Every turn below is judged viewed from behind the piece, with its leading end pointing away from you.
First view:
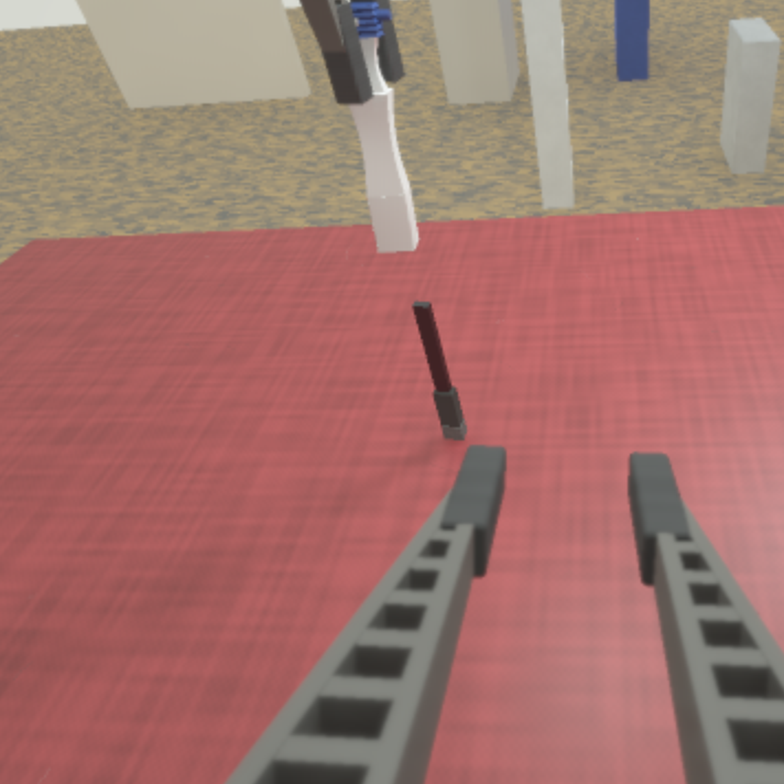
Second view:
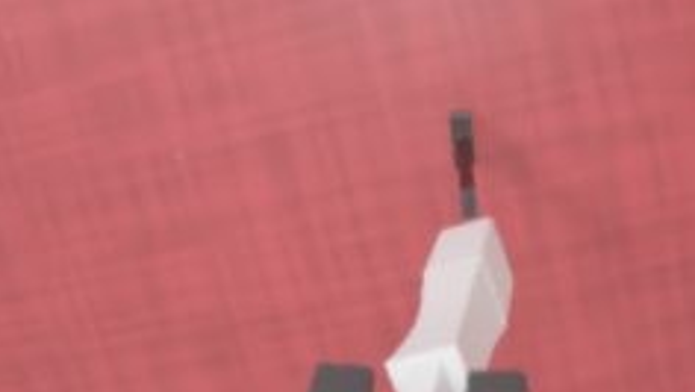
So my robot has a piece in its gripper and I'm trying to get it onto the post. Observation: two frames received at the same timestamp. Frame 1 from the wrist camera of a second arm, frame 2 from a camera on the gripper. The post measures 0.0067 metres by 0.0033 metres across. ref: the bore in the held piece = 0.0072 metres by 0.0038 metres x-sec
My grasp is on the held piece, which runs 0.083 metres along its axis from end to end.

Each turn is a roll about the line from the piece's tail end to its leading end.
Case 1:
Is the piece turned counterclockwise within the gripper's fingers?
yes
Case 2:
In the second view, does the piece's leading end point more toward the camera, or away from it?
away
